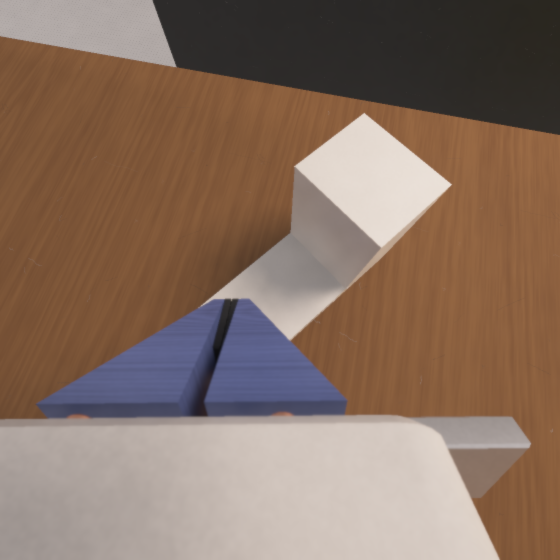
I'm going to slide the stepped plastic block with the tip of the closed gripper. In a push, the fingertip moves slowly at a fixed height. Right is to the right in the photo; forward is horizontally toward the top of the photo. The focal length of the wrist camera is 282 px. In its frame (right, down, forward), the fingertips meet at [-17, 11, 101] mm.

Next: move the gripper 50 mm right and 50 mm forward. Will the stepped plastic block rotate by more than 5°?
No

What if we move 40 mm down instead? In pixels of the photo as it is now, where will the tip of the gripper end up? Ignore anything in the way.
[247, 324]

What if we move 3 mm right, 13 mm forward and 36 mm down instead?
[254, 297]

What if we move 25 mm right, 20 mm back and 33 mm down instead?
[299, 366]

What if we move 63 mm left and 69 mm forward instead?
[94, 150]
